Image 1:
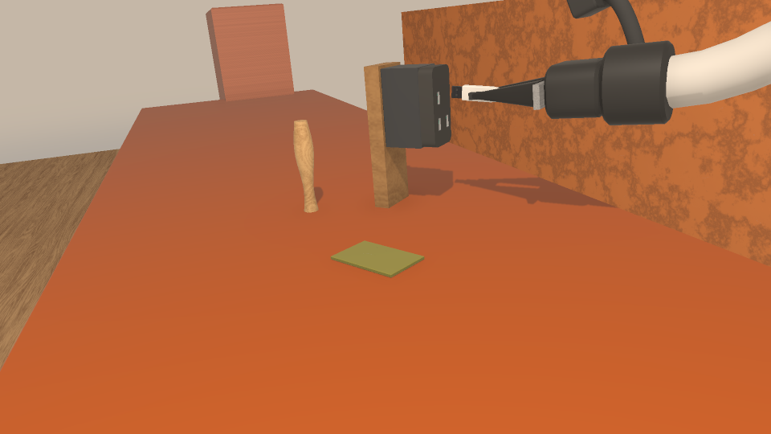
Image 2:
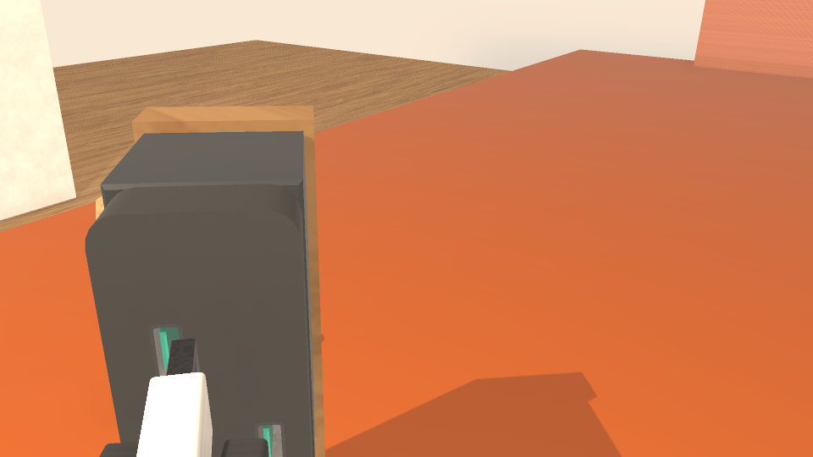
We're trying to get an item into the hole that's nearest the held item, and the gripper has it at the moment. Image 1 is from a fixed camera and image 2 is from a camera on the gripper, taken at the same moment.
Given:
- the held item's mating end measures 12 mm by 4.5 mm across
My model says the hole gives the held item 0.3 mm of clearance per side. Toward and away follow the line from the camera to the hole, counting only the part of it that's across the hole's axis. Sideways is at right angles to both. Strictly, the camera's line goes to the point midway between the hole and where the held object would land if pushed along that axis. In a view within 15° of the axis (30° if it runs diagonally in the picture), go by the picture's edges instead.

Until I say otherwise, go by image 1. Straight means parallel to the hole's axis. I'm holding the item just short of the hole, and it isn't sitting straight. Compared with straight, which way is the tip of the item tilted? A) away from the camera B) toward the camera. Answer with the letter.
B
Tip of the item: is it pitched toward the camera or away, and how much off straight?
Toward, 5°
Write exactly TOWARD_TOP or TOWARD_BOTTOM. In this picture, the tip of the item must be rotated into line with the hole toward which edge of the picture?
TOWARD_BOTTOM
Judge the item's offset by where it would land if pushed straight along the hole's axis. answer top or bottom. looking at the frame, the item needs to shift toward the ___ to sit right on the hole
bottom
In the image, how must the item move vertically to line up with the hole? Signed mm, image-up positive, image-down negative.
-6.5 mm
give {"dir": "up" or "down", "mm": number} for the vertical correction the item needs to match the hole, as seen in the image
{"dir": "down", "mm": 6.5}
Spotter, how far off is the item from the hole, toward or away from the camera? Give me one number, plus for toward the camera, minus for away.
-5.6 mm
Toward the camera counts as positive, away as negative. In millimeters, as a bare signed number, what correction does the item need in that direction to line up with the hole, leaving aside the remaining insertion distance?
5.6
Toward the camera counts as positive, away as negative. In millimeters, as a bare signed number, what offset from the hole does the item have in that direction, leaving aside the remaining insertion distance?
-5.6
